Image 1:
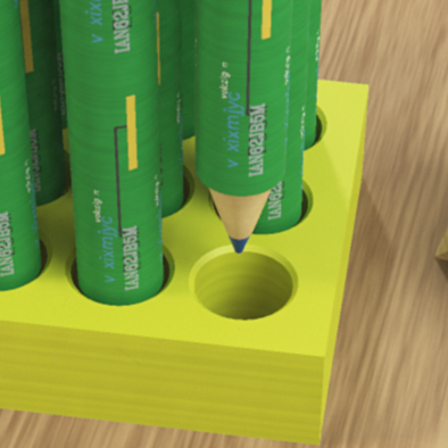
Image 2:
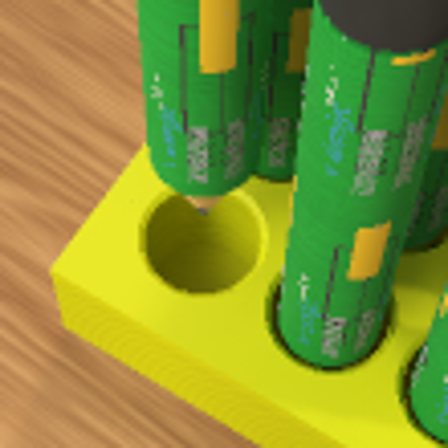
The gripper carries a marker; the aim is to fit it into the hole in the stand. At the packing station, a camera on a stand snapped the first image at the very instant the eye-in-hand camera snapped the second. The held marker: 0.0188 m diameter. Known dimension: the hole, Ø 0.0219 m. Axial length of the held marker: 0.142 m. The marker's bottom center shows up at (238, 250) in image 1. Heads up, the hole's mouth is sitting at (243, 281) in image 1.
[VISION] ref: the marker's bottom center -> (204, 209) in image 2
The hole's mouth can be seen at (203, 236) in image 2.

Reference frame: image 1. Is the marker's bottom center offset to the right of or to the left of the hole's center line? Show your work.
Bottom at (238, 250), hole at (243, 281)
Gap along the axis ≈ 9.4 mm
Pushed straight in, it lands at (238, 281)
Its miss has a component of 5.4 px to the left
Scale that way ≈ 4.55 px/mm
Offset = 5.4 / 4.55 = 1.2 mm
So: left
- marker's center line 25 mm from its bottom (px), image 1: (240, 161)
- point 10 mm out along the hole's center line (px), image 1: (244, 248)
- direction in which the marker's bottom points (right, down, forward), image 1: [-0.04, 0.67, 0.74]
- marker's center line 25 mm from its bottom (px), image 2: (204, 143)
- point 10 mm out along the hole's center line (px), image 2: (202, 213)
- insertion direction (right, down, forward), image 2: [-0.05, 0.49, 0.87]
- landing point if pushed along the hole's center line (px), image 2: (205, 231)
